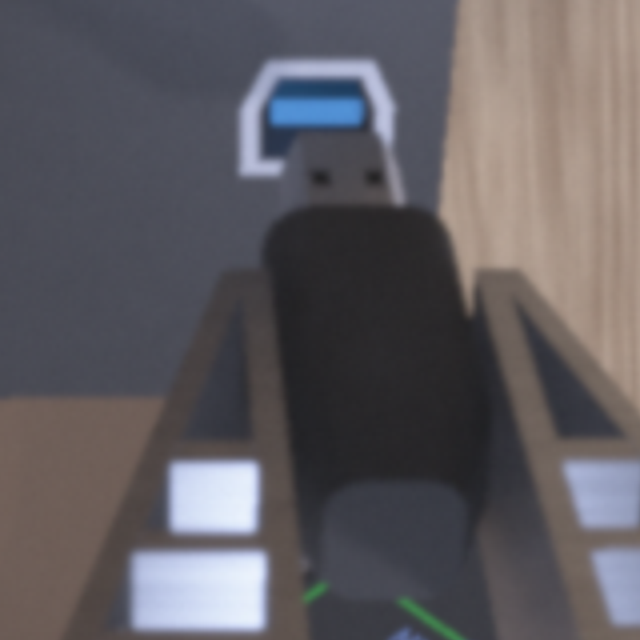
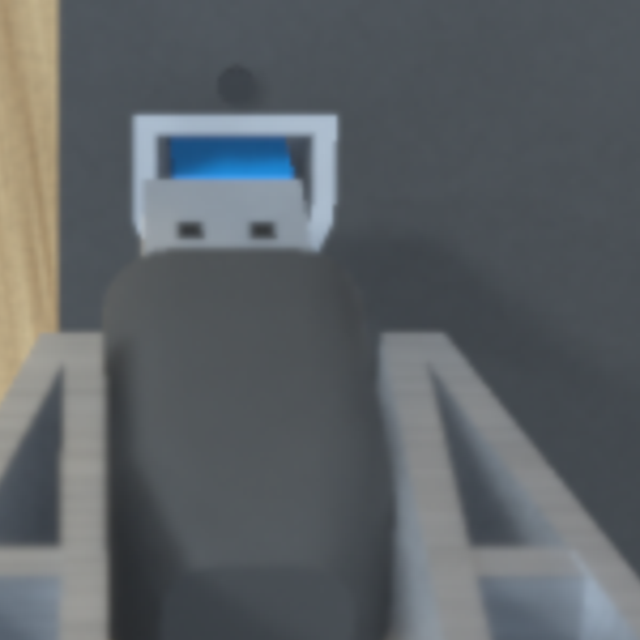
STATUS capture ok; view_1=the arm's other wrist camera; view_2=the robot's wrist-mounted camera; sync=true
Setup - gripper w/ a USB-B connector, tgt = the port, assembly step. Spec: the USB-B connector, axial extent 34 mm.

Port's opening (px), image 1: [317, 118]
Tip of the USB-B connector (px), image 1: [338, 175]
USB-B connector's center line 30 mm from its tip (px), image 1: [384, 483]
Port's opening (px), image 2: [233, 202]
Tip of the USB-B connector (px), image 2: [220, 240]
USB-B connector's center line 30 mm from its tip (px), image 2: [250, 585]
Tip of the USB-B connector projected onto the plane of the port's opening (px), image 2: [214, 197]
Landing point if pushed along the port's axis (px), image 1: [331, 121]
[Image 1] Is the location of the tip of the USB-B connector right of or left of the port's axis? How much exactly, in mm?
Right, 0.9 mm
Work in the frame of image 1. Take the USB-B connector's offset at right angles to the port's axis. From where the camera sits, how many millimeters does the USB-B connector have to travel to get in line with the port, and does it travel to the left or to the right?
0.9 mm, to the left
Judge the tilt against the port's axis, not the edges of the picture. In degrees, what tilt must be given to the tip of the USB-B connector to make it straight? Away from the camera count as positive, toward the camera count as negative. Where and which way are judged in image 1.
-5.3°
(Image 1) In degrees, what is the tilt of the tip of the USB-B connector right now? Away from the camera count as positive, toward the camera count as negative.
+5.3°
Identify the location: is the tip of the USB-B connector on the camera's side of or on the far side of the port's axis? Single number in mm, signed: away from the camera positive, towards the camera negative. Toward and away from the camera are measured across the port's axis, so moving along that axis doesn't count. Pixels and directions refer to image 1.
+0.4
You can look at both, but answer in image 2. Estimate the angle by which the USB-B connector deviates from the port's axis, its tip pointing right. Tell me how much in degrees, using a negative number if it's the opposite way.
+0.8
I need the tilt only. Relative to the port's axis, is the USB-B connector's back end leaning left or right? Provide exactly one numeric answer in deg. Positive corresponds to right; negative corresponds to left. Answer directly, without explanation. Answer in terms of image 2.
-0.8
